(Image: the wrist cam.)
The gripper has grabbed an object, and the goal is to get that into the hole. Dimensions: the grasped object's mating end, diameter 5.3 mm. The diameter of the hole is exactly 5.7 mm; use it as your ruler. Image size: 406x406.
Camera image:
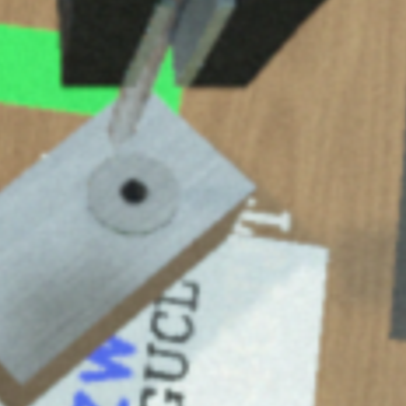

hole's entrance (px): [134, 191]
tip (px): [114, 146]
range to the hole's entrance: 24.2 cm
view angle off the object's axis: 26.8 deg
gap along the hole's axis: 17.7 mm
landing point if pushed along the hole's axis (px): [103, 188]
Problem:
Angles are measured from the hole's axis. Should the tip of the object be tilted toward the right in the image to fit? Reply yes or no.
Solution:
yes
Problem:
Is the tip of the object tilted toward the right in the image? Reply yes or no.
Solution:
no
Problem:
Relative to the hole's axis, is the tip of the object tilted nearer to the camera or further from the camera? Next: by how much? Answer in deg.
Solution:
1.6 deg further
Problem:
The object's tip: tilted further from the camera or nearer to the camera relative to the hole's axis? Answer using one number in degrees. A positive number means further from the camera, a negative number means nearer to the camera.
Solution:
1.6
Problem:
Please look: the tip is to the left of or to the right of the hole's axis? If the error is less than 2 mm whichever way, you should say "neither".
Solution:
left
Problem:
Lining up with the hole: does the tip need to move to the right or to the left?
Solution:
right
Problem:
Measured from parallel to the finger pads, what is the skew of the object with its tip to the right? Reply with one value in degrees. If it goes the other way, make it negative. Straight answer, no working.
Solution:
2.6
